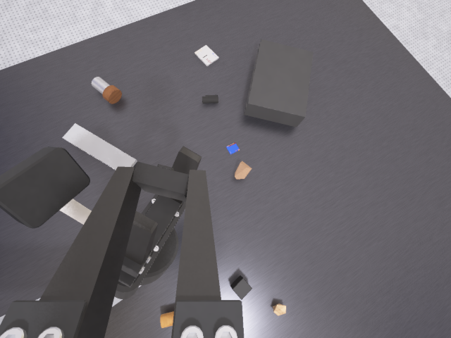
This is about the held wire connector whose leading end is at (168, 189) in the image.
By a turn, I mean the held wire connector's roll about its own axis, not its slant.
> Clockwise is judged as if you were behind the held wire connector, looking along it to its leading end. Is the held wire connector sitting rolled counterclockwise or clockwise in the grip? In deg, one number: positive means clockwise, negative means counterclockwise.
12

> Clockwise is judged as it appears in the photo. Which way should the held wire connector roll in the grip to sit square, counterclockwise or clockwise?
Counterclockwise

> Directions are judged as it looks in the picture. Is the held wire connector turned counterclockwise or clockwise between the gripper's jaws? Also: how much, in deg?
Clockwise, 12°
